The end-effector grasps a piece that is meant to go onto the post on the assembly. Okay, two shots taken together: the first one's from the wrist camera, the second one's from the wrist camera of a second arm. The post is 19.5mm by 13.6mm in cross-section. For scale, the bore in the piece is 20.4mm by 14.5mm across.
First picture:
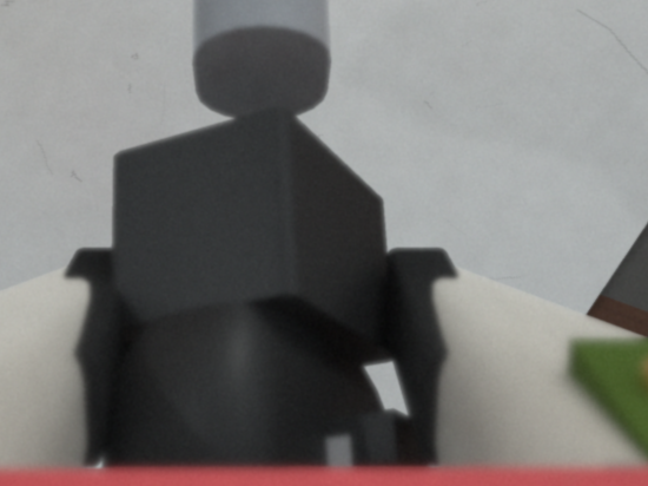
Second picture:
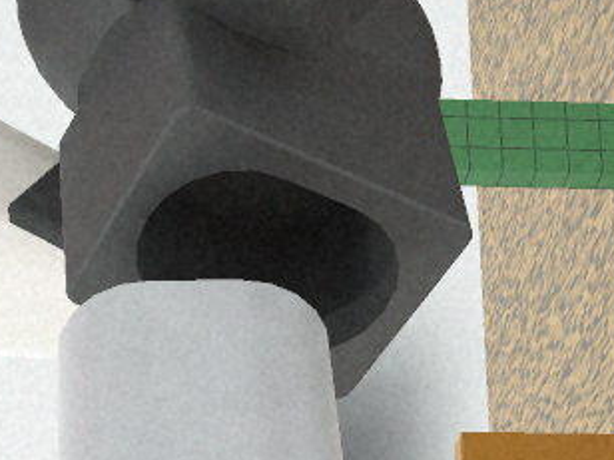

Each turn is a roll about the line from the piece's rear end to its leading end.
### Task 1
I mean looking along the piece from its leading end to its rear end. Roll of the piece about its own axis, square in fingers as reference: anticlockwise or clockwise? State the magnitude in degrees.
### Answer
clockwise, 27.7°

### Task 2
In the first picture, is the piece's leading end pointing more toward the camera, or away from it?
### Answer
away
